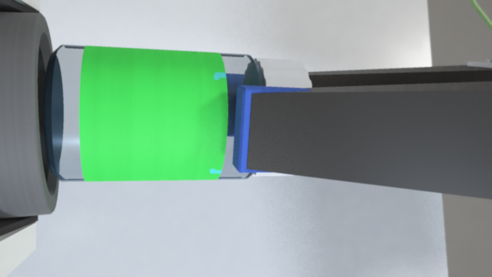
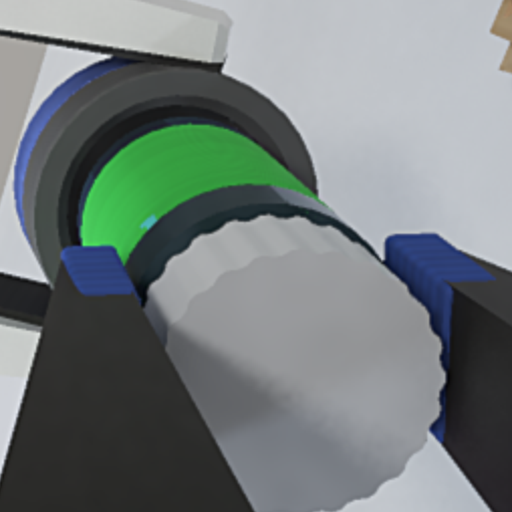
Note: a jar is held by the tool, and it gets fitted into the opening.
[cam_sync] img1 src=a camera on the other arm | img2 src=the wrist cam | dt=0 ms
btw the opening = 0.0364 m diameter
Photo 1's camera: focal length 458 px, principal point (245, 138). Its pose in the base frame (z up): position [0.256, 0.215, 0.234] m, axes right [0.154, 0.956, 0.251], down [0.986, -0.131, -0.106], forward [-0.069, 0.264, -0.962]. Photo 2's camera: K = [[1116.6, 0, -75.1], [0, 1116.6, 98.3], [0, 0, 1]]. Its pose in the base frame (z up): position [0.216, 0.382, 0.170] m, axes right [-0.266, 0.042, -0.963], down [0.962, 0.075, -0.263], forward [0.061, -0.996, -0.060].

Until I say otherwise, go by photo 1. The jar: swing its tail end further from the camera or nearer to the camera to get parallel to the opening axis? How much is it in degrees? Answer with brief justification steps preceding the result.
Leading end at (54, 113)
30 mm back along its center line: (175, 115)
If it were straight, that would be at (174, 110)
The difference has a component of 1.0 px nearer to the camera
At about 0.55 px/mm, that's 1.0 / 0.55 = 1.8 mm
Its tail end leans asin(1.8 / 30) = 3° that way, so its leading end points further from the camera
Answer: Further, 3°
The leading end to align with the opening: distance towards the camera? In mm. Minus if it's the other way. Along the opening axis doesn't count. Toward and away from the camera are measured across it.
0.0
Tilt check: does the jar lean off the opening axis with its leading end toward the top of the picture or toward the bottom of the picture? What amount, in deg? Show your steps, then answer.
Leading end at (54, 113)
30 mm back along its center line: (175, 115)
If it were straight, that would be at (174, 110)
The difference has a component of 5.2 px toward the bottom of the picture
At about 3.74 px/mm, that's 5.2 / 3.74 = 1.4 mm
Its tail end leans asin(1.4 / 30) = 3° that way, so its leading end points toward the top of the picture
Answer: Up, 3°
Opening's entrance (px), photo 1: (49, 114)
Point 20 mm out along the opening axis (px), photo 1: (131, 112)
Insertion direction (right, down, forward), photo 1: [-0.96, 0.04, -0.29]
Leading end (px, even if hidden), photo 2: (178, 213)
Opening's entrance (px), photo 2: (176, 213)
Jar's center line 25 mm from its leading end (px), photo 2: (215, 267)
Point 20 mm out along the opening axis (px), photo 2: (213, 249)
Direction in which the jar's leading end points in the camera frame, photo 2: [0.01, -0.21, 0.98]
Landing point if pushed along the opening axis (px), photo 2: (176, 211)
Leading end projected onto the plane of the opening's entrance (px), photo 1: (49, 113)
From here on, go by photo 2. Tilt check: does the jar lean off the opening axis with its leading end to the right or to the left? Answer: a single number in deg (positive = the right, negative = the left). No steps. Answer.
4
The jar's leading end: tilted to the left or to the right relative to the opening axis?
Right
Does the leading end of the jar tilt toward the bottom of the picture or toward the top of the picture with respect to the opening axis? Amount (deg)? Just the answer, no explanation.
Up, 2°
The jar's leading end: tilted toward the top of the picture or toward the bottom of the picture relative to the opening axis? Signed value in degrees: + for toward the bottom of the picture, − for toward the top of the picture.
-2
